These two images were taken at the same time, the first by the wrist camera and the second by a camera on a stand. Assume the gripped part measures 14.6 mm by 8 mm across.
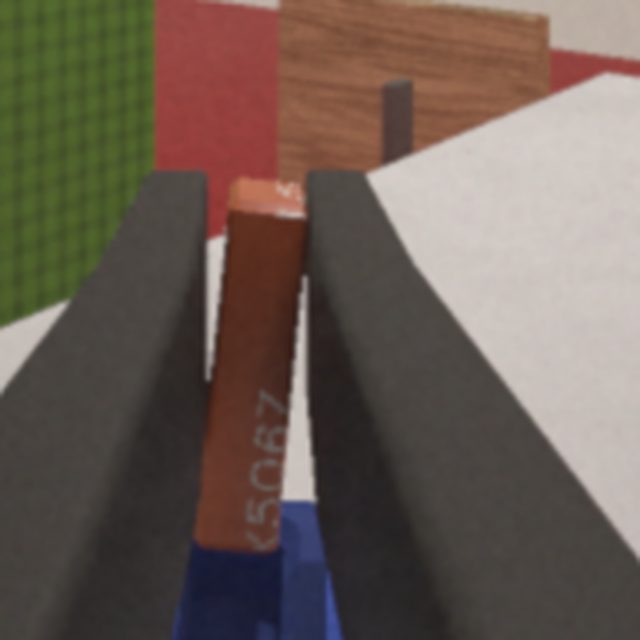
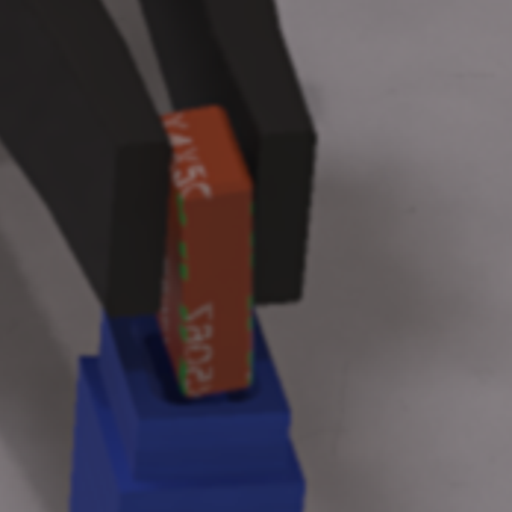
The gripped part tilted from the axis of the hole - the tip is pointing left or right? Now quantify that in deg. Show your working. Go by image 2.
Tip at (203,354)
30 mm back along its center line: (202,158)
If it were straight, that would be at (222,131)
The difference has a component of 17.0 px left
At about 8.96 px/mm, that's 17.0 / 8.96 = 1.9 mm
Its rear end leans asin(1.9 / 30) = 4° that way, so its tip points right
Answer: Right, 4 degrees

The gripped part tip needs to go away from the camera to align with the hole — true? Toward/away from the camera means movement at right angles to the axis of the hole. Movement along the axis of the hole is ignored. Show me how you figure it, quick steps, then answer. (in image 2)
Image 2: tip at (203,354), hole at (195,357)
Image 1: tip at (234,520), hole at (232,574)
Let g be the gap along the axis, d the offset away from image 2's camera, and s the offset to the right in image 2
s ≈ 1.0 mm
In image 2 it looks 0.3 mm out along the axis: 0.84 g + 0.55 d = 0.3
In image 1 it looks 4.5 mm out along the axis: 0.84 g - 0.52 d + 0.16 s = 4.5
Solving: g = 2.8 mm, d = -3.8 mm
Answer: Yes

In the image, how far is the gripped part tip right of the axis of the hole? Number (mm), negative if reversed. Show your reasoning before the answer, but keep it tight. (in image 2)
Tip at (203,354), hole at (195,357)
Gap along the axis ≈ 2.8 mm
Pushed straight in, it lands at (202,375)
Its miss has a component of 8.3 px right
Scale that way ≈ 8.61 px/mm
Offset = 8.3 / 8.61 = 1.0 mm
Answer: 1.0

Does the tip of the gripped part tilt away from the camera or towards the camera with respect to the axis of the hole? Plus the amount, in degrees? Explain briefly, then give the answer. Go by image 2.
Tip at (203,354)
30 mm back along its center line: (202,158)
If it were straight, that would be at (222,131)
The difference has a component of 24.2 px towards the camera
At about 4.62 px/mm, that's 24.2 / 4.62 = 5.2 mm
Its rear end leans asin(5.2 / 30) = 10° that way, so its tip points away from the camera
Answer: Away, 10 degrees

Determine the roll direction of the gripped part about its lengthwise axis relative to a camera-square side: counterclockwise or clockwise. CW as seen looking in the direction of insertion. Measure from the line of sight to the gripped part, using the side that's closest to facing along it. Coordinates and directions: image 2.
Counterclockwise

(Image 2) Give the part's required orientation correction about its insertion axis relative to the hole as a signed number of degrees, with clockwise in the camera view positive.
3°
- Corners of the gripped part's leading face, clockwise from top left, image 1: (205,488), (265,495), (267,554), (200,547)
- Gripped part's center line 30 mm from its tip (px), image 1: (267,207)
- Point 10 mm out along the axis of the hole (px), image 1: (232,469)
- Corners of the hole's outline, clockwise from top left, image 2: (143,321), (222,317), (248,393), (167,397)
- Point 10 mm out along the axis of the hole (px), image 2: (201,284)
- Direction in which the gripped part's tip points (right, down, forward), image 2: [0.08, 0.71, 0.70]
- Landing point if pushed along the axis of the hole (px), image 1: (234,548)
